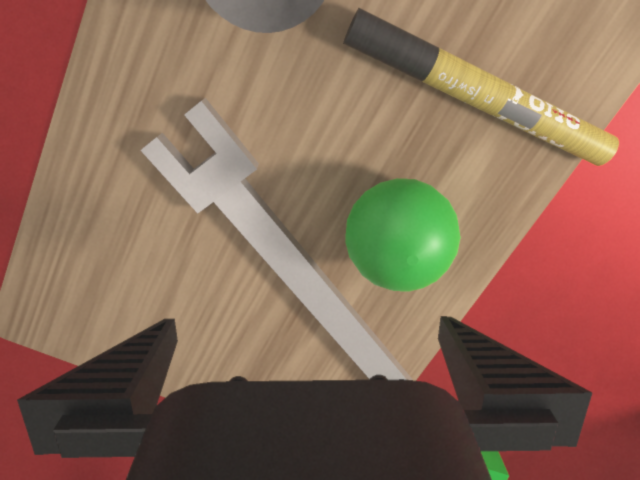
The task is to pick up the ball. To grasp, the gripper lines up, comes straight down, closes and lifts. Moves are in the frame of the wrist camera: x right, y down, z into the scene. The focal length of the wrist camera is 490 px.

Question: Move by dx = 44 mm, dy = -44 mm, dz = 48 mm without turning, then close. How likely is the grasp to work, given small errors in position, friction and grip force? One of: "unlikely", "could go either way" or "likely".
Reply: unlikely

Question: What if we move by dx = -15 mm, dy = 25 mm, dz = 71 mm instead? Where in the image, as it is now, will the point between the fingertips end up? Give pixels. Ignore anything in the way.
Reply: (282, 353)

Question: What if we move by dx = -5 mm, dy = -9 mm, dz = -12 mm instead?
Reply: (292, 308)

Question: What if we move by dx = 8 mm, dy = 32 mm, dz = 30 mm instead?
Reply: (329, 392)

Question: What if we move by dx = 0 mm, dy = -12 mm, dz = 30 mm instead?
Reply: (311, 286)

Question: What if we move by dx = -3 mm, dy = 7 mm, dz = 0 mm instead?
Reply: (299, 348)

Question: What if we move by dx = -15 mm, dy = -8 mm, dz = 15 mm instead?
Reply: (270, 301)

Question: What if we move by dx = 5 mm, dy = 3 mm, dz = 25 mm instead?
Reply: (322, 325)

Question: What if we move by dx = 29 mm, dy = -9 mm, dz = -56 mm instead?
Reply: (427, 332)
